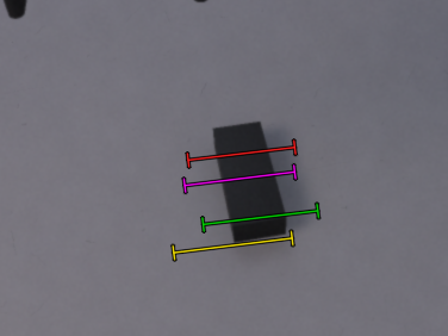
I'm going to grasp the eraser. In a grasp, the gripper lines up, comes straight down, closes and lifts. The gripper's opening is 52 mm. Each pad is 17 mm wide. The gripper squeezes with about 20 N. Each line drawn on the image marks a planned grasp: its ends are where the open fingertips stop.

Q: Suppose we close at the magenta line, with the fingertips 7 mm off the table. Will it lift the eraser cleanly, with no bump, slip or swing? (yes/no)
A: yes
